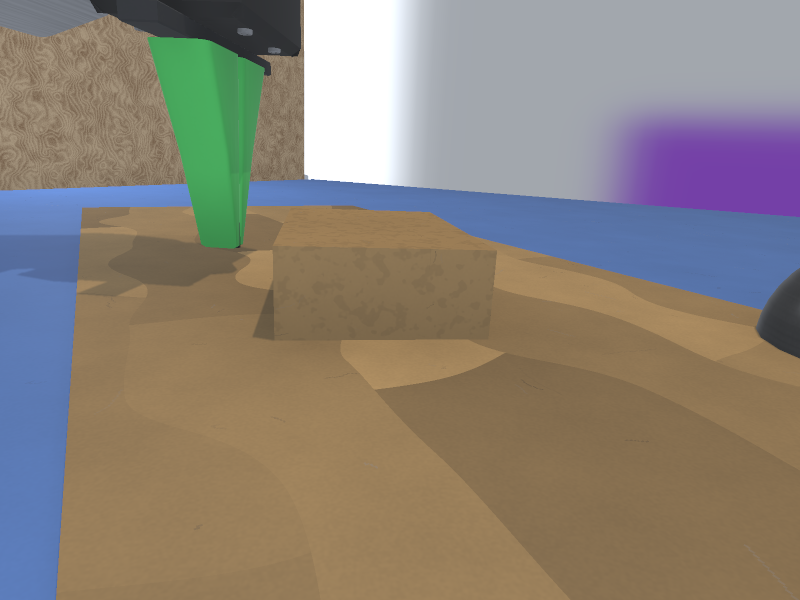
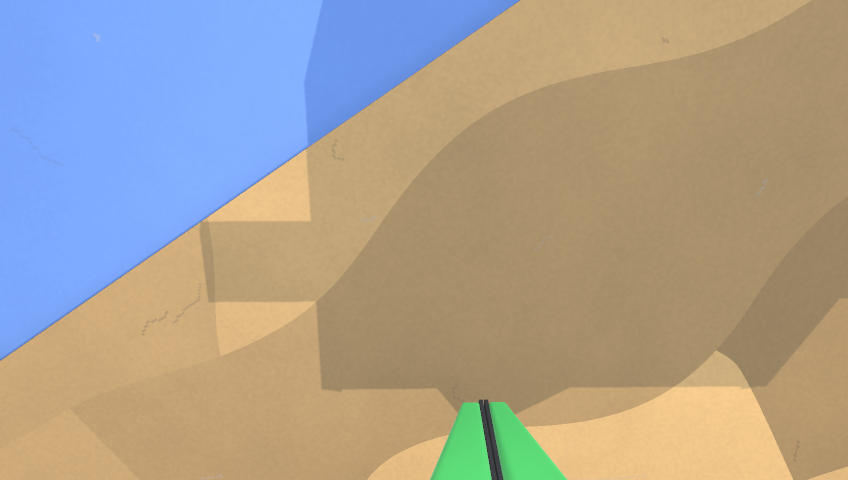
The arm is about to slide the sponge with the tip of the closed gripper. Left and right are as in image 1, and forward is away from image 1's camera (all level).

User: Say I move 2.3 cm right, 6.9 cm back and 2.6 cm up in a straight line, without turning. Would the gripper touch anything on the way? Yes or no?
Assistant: No
